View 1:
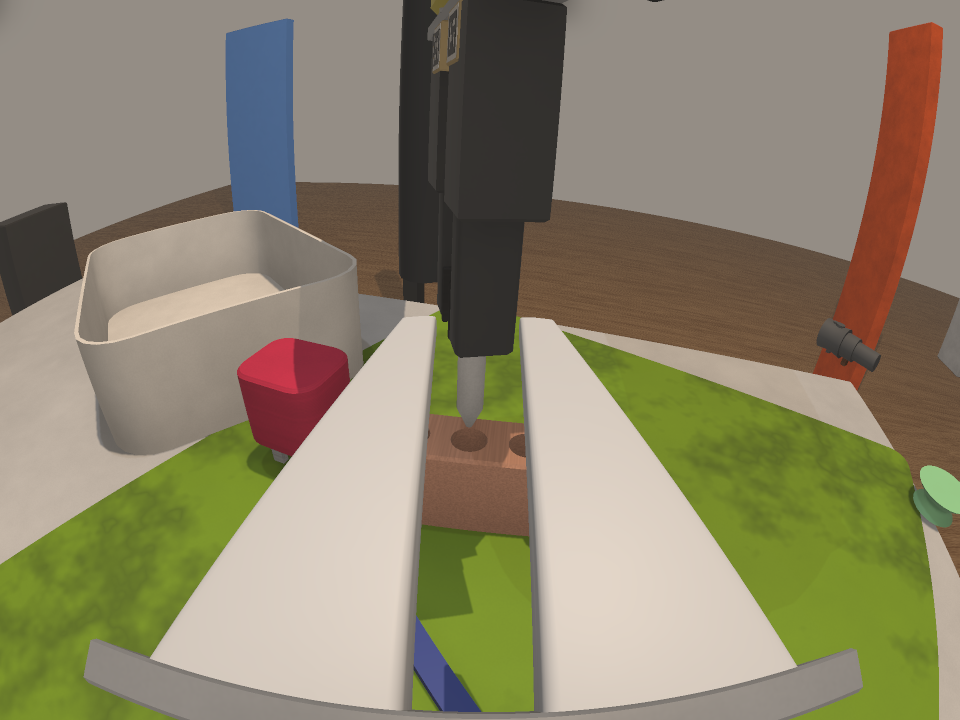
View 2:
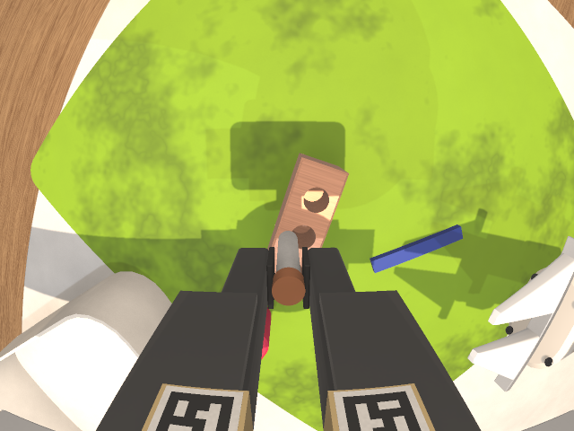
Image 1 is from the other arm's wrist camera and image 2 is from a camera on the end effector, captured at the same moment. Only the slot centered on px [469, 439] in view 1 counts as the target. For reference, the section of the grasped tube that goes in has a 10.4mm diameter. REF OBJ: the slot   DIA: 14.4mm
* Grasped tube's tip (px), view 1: (469, 425)
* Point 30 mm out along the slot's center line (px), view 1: (472, 373)
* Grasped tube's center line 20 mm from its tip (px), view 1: (470, 383)
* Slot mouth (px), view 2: (303, 237)
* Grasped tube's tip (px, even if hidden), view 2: (287, 234)
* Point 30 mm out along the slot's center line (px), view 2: (305, 256)
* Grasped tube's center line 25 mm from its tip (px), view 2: (288, 250)
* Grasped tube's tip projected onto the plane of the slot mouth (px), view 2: (287, 234)
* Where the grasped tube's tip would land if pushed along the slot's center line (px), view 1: (469, 425)
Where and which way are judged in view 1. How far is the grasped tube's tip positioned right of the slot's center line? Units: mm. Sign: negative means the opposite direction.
-0.3
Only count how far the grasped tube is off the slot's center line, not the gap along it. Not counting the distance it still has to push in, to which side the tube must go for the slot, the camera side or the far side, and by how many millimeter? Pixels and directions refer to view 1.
To the camera side, 8.8 mm.
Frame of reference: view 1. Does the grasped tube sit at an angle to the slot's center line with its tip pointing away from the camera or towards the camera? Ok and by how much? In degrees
0°
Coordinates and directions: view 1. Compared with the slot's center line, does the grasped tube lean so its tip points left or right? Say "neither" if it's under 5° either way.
neither
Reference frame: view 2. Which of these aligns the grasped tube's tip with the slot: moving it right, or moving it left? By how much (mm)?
8.5 mm right
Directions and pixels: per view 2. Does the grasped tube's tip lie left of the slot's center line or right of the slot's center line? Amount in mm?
8.5 mm left
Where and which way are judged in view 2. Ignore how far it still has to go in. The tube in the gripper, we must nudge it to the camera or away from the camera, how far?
Away from the camera, 2.3 mm.
